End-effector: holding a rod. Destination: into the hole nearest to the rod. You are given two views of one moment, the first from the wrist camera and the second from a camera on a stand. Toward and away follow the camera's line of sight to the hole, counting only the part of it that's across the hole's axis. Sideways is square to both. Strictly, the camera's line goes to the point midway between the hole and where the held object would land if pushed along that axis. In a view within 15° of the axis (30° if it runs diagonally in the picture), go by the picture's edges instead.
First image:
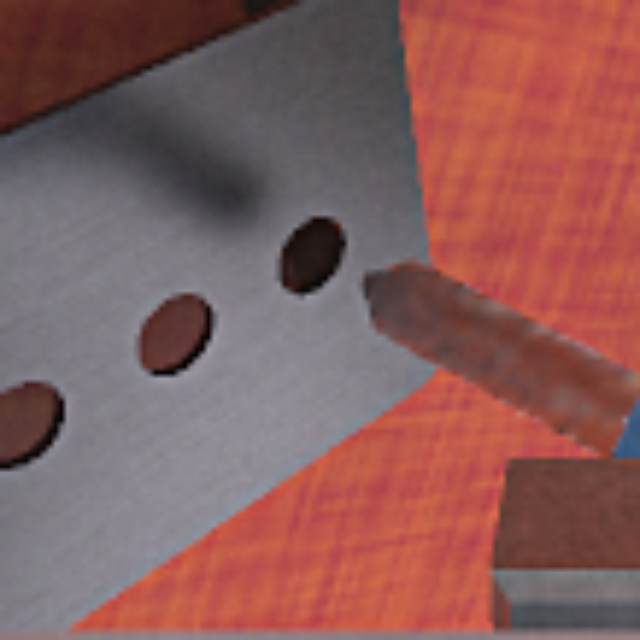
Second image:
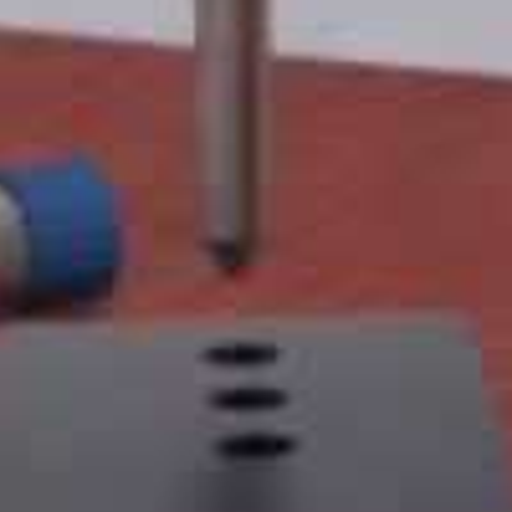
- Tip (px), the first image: [367, 280]
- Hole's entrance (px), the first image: [312, 256]
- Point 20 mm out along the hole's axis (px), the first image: [428, 322]
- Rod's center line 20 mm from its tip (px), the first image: [496, 348]
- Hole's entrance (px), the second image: [241, 354]
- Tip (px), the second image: [232, 277]
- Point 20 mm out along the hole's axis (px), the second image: [238, 195]
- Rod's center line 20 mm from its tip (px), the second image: [232, 114]
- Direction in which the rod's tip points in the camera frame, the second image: [0.01, 0.93, 0.37]
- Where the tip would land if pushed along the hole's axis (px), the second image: [234, 354]
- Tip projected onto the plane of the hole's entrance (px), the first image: [312, 249]
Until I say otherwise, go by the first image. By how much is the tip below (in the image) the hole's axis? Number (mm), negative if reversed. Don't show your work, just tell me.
-1
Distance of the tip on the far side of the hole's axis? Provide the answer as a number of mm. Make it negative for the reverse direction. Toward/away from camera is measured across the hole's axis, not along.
-1
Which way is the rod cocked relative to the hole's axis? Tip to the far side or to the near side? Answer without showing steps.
Near side
